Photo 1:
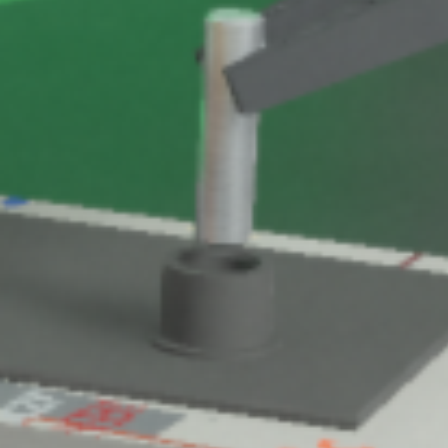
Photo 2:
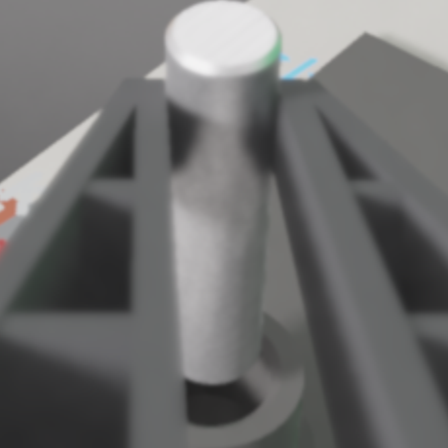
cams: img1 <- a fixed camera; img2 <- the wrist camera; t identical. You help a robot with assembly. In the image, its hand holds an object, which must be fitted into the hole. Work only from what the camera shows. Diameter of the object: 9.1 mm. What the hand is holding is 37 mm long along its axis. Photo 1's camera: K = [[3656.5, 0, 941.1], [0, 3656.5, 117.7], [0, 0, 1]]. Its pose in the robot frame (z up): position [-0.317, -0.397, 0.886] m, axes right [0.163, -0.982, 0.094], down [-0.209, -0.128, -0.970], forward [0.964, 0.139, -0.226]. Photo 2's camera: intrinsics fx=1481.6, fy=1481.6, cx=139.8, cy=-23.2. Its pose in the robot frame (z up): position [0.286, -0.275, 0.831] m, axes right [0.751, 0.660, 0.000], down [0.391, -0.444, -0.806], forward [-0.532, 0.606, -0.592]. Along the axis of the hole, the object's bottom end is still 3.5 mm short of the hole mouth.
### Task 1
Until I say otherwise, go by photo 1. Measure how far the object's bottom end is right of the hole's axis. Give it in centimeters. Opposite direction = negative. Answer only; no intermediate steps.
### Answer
0.04
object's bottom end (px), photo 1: [222, 239]
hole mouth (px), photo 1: [218, 260]
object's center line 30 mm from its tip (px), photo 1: [232, 59]
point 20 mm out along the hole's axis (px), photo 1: [224, 141]
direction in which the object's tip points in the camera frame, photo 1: [-0.10, 0.97, 0.23]
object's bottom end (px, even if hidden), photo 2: [211, 347]
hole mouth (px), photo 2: [209, 368]
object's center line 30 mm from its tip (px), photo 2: [221, 103]
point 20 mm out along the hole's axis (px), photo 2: [216, 218]
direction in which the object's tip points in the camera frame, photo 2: [0.00, 0.80, 0.59]
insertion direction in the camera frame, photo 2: [0.00, 0.81, 0.59]
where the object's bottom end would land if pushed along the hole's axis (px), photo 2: [210, 372]
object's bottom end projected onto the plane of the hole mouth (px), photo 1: [221, 260]
